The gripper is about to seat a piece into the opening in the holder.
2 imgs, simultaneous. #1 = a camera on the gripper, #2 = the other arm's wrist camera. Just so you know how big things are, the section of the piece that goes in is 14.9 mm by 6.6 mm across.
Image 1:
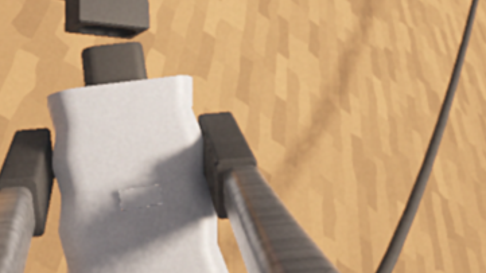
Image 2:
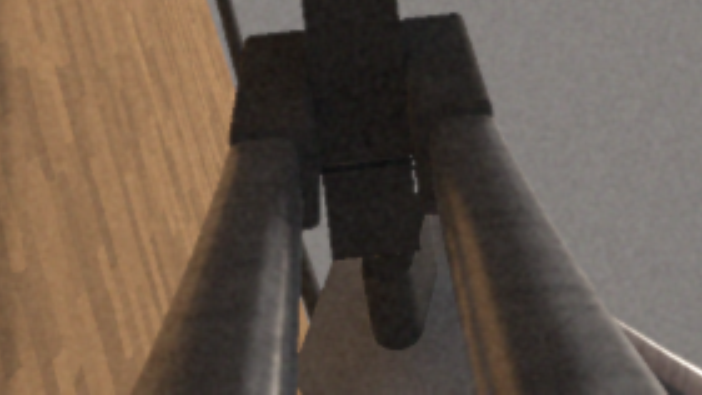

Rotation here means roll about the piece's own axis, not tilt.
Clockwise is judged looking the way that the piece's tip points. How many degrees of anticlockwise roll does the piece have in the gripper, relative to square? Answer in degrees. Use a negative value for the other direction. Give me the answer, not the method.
-9

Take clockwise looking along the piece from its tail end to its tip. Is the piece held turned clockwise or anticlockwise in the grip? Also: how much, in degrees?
clockwise, 9°

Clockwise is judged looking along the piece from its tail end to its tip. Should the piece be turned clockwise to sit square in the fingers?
no

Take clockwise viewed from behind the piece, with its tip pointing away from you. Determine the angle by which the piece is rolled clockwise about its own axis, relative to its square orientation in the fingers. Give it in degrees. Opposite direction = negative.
9
